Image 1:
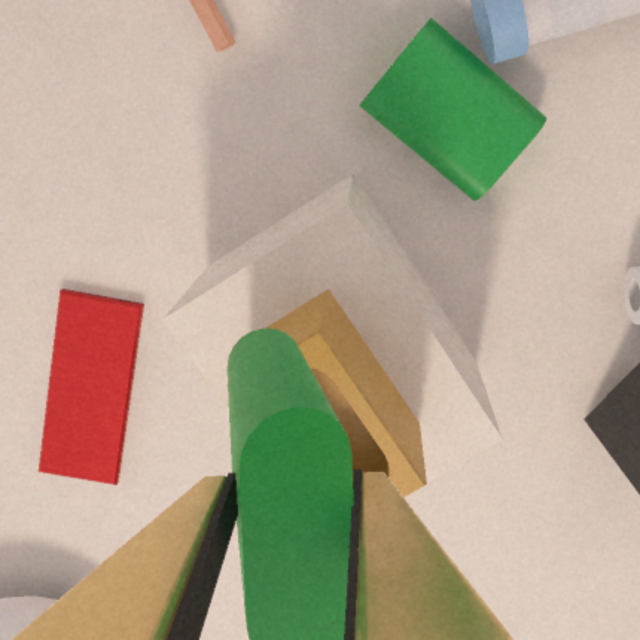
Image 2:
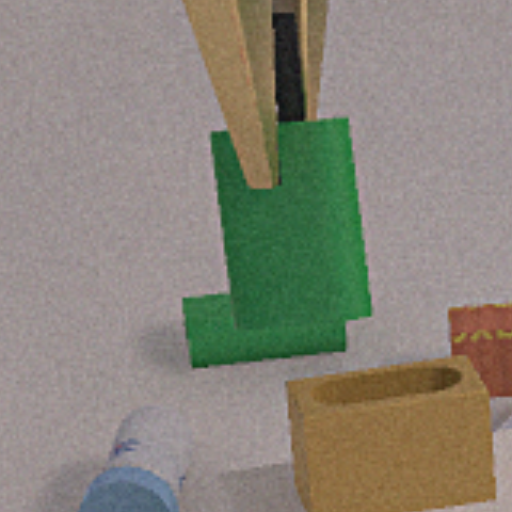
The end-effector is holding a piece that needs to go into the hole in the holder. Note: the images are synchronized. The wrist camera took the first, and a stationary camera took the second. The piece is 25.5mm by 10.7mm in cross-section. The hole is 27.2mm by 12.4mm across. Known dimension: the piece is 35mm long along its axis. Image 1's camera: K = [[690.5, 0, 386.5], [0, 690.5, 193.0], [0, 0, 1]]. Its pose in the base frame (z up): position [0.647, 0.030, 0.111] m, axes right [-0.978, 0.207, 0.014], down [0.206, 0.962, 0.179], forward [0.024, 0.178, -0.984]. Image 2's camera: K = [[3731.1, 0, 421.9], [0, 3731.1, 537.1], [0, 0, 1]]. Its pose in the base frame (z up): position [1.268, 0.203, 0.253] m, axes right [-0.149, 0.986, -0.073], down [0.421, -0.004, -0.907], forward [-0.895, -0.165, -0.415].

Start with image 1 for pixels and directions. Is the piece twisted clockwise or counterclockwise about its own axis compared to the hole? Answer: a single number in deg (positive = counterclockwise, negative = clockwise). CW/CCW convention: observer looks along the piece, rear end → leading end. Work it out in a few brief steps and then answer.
Across its leading end, its midline runs from [229, 420] to [304, 411]
Matched to the hole, that would run from [236, 439] to [298, 393]
So it's rolled about 31° clockwise
So: -31
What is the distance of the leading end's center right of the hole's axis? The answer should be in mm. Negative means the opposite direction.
-9.9
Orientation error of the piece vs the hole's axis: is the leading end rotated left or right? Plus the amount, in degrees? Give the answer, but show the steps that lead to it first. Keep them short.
Leading end at [267, 416]
30 mm back along its center line: [293, 516]
If it were straight, that would be at [221, 563]
The difference has a component of 61.1 px right
At about 9.89 px/mm, that's 61.1 / 9.89 = 6.2 mm
Its rear end leans asin(6.2 / 30) = 12° that way, so its leading end points left
So: Left, 12°
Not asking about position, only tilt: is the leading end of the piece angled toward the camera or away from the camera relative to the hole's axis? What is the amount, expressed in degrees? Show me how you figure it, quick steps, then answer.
Leading end at [267, 416]
30 mm back along its center line: [293, 516]
If it were straight, that would be at [221, 563]
The difference has a component of 51.4 px toward the camera
At about 8.81 px/mm, that's 51.4 / 8.81 = 5.8 mm
Its rear end leans asin(5.8 / 30) = 11° that way, so its leading end points away from the camera
So: Away, 11°
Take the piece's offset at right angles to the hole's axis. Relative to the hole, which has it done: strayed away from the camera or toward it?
toward
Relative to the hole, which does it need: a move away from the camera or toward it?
away
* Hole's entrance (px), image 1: [328, 437]
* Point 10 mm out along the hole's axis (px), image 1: [323, 471]
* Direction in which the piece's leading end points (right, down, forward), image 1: [-0.26, -0.03, 0.97]
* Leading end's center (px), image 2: [303, 322]
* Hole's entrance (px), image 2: [386, 385]
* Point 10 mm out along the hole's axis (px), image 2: [381, 332]
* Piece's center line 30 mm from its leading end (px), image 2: [281, 151]
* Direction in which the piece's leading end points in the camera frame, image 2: [0.12, 0.98, 0.14]
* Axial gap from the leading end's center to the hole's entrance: 14.1 mm
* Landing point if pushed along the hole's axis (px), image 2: [310, 396]
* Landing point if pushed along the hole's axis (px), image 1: [281, 373]
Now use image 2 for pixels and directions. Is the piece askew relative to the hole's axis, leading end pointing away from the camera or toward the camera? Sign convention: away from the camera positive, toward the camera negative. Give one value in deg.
-16
